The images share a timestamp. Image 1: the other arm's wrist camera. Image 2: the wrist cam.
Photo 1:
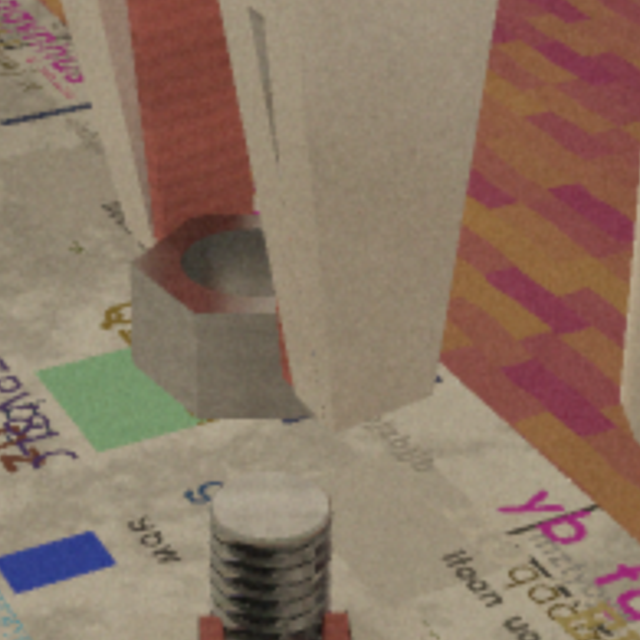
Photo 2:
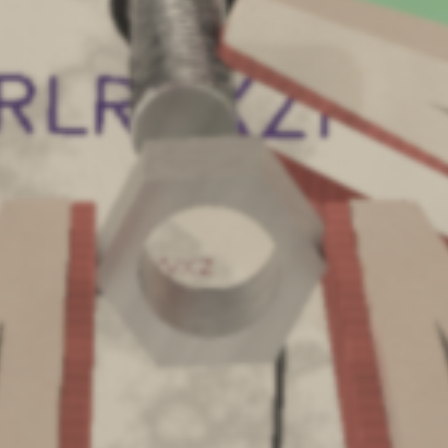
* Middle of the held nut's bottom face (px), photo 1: (258, 366)
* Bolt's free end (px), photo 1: (270, 504)
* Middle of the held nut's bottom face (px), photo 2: (209, 226)
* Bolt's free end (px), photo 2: (184, 134)
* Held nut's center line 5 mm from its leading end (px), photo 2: (209, 260)
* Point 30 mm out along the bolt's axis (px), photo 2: (196, 349)
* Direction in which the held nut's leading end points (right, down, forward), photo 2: [0.03, -0.25, 0.97]
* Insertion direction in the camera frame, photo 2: [-0.01, -0.27, 0.96]
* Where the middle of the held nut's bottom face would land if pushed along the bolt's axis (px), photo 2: (204, 155)
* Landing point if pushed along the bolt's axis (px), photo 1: (258, 523)
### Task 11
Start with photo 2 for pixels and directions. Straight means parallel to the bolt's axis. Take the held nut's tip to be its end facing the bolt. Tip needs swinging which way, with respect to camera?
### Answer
Toward the camera.
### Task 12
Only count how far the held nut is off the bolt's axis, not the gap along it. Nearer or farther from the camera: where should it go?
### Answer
nearer
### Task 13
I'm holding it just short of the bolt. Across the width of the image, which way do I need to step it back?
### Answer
To the left.
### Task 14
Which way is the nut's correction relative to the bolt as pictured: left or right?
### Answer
Left
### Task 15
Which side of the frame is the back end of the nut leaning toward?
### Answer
Left
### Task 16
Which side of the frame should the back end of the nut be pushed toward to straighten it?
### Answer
Right
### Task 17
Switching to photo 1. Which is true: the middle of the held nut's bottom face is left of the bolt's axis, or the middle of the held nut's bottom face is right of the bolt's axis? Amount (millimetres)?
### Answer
0.8 mm left
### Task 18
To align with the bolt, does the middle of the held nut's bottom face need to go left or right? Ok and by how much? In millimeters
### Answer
0.8 mm right
